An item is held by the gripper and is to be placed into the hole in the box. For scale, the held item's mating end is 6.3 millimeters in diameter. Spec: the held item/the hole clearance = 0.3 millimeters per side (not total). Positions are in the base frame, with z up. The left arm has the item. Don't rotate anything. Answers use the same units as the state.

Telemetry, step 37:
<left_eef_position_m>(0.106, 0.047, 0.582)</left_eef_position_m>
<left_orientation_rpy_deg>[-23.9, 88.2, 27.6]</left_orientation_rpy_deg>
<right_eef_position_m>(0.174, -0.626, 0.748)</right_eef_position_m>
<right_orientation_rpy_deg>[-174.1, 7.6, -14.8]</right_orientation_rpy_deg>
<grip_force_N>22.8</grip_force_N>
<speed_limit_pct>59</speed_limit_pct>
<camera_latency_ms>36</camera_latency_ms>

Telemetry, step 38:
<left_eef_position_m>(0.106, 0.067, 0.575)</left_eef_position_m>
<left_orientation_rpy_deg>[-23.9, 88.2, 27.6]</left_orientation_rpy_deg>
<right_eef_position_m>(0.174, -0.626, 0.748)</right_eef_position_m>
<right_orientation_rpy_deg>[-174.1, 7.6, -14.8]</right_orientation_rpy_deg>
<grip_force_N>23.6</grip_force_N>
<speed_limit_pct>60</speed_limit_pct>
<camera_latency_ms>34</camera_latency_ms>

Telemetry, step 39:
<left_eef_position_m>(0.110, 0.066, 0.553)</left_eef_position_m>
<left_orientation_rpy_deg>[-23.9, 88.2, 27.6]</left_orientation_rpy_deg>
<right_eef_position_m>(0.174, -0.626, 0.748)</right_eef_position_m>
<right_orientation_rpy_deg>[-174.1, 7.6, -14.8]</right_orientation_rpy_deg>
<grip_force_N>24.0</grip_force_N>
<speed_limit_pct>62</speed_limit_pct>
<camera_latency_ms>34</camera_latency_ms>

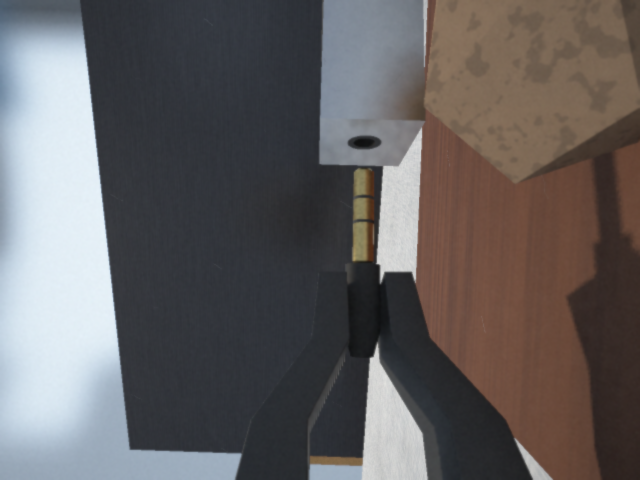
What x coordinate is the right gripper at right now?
0.174 m
